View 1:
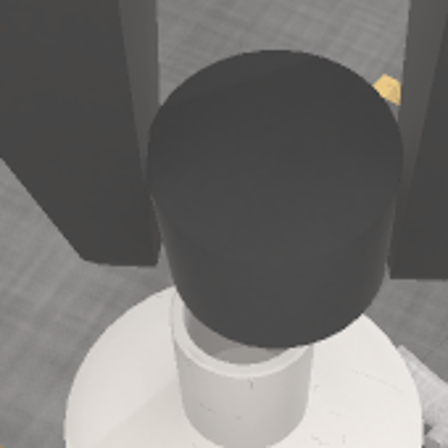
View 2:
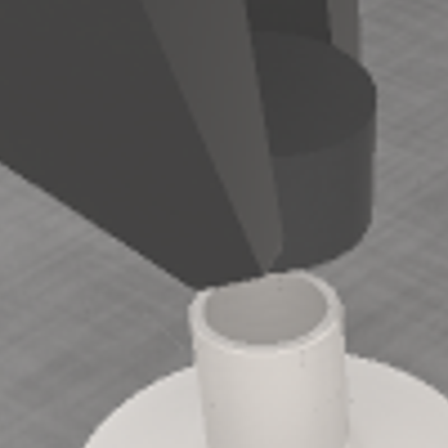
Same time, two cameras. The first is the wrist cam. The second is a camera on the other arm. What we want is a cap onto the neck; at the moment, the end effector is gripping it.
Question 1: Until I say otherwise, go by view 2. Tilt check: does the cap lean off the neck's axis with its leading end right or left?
left
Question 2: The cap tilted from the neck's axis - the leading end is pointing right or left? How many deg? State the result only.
left, 4°
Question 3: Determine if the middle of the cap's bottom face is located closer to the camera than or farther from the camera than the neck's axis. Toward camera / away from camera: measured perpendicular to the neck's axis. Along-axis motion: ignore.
farther
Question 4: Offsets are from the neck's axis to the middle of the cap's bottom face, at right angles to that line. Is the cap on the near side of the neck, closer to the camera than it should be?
No
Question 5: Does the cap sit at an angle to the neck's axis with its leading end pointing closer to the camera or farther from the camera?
farther
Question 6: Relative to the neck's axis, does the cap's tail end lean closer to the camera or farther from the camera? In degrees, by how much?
closer, 5°
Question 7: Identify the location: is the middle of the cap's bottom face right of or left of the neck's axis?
right
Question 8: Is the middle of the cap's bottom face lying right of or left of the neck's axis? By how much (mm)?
right, 1.1 mm
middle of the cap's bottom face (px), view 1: (278, 253)
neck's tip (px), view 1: (243, 312)
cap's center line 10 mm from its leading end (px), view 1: (274, 171)
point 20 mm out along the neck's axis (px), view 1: (240, 144)
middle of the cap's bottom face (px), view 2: (268, 209)
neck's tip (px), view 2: (265, 307)
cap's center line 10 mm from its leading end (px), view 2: (267, 112)
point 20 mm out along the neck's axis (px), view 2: (247, 109)
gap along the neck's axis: 8.5 mm
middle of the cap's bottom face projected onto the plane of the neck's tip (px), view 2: (275, 289)
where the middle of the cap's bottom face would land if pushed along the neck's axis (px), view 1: (275, 314)
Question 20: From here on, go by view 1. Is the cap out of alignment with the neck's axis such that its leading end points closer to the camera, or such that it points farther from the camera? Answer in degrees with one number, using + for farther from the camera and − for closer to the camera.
+5
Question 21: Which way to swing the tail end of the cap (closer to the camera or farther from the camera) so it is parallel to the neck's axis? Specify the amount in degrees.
farther, 5°
